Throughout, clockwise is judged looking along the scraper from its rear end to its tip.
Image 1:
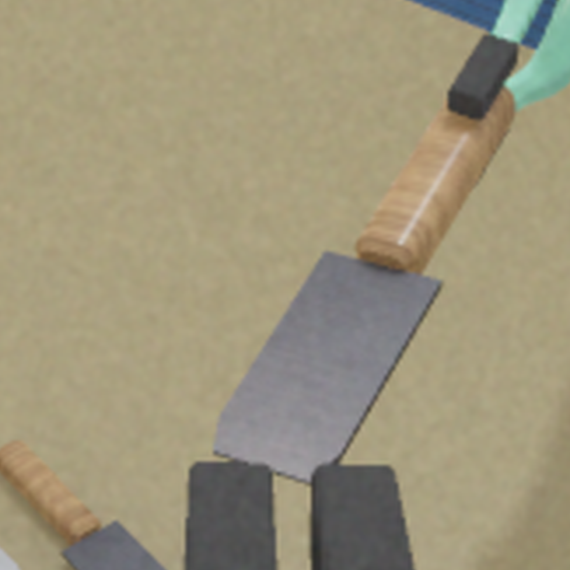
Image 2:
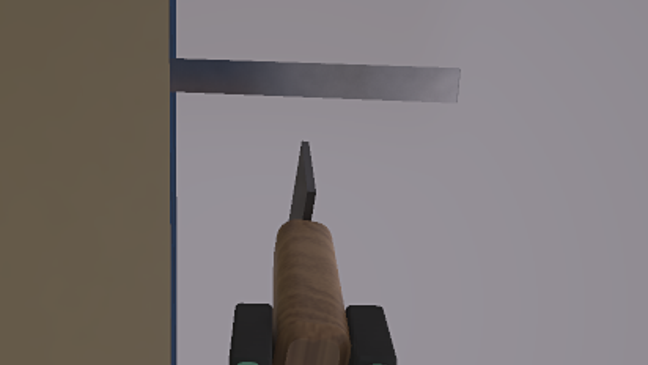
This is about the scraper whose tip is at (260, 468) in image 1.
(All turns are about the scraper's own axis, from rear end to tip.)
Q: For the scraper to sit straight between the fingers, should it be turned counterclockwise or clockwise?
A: Counterclockwise

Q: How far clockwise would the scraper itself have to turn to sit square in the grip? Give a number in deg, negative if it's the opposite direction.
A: -7
